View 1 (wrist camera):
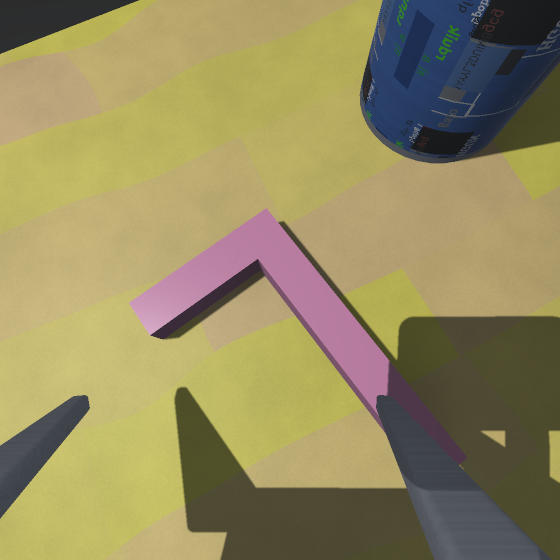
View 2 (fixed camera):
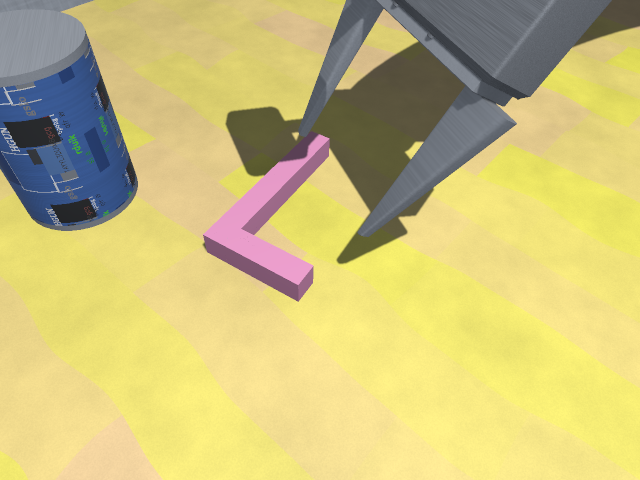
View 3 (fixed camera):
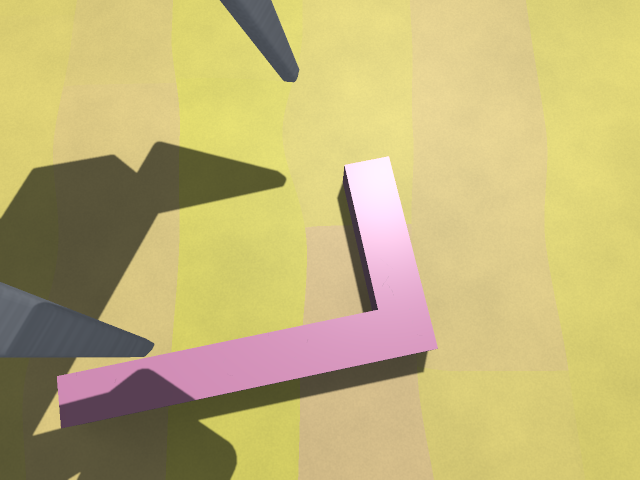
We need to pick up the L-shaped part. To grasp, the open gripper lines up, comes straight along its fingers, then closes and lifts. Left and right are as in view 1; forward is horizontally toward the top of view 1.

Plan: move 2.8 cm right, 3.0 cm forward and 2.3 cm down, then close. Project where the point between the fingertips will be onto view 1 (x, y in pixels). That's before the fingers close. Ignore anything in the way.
(315, 317)

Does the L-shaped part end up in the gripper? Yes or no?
No
